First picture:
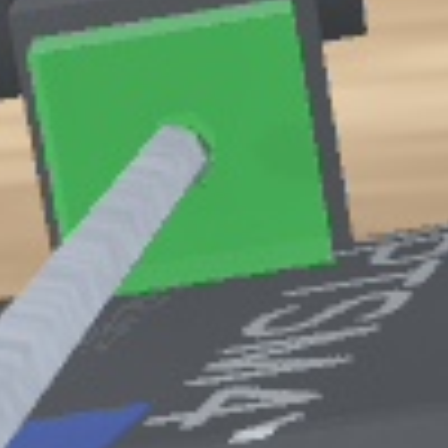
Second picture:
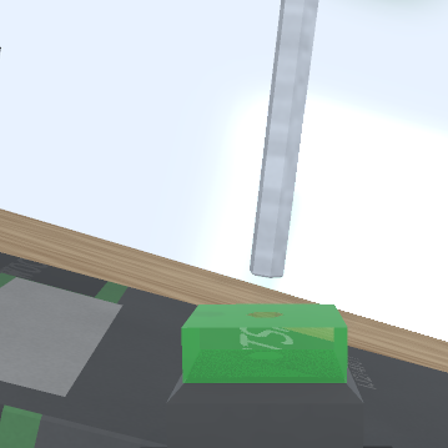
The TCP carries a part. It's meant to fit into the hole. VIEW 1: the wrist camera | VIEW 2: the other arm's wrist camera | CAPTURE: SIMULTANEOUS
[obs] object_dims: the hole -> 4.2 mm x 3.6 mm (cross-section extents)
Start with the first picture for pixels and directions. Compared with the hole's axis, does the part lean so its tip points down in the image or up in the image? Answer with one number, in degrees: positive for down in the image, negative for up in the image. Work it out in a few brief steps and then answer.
Tip at (175, 154)
30 mm back along its center line: (79, 278)
If it were straight, that would be at (166, 299)
The difference has a component of 18.9 px up in the image
At about 20.72 px/mm, that's 18.9 / 20.72 = 0.9 mm
Its back end leans asin(0.9 / 30) = 2° that way, so its tip points down in the image
Final answer: +2
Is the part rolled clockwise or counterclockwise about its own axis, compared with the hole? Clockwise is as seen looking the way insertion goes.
clockwise
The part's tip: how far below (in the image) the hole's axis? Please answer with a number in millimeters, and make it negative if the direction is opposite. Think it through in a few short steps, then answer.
Tip at (175, 154), hole at (181, 158)
Gap along the axis ≈ 4.4 mm
Pushed straight in, it lands at (176, 137)
Its miss has a component of 21.3 px up in the image
Scale that way ≈ 16.19 px/mm
Offset = 21.3 / 16.19 = 1.3 mm
Final answer: -1.3
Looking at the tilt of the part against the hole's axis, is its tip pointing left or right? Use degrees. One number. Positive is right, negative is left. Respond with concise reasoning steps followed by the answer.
Tip at (175, 154)
30 mm back along its center line: (79, 278)
If it were straight, that would be at (166, 299)
The difference has a component of 87.2 px left
At about 21.46 px/mm, that's 87.2 / 21.46 = 4.1 mm
Its back end leans asin(4.1 / 30) = 8° that way, so its tip points right
Final answer: +8
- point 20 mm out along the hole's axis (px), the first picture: (177, 245)
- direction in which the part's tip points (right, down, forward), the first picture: [0.15, -0.15, 0.98]
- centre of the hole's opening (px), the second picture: (265, 314)
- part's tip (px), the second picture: (265, 275)
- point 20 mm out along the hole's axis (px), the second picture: (264, 123)
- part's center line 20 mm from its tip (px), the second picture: (290, 76)
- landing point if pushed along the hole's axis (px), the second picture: (266, 316)
